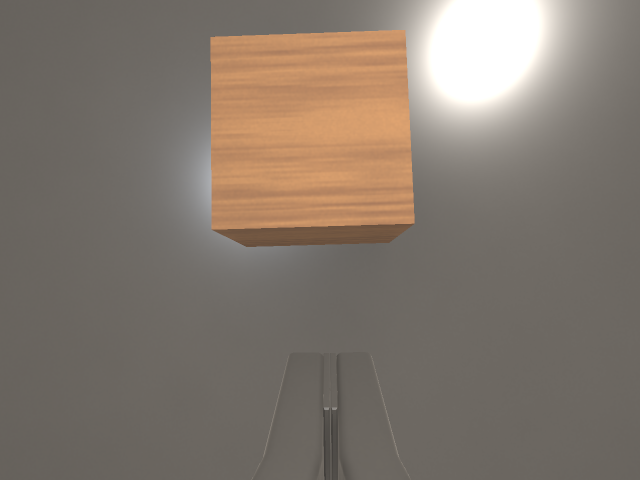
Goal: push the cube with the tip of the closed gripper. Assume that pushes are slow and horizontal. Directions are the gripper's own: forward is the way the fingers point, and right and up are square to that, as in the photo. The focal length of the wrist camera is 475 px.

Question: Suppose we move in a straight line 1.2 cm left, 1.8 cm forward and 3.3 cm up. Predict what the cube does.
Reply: It slides, and turns clockwise by about 5° (seen from above).

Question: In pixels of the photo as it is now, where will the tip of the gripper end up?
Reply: (274, 208)

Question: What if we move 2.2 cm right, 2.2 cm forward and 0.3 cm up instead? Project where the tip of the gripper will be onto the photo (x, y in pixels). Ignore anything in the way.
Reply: (419, 316)

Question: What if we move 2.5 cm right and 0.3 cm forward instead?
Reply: (448, 378)

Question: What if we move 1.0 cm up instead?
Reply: (329, 348)
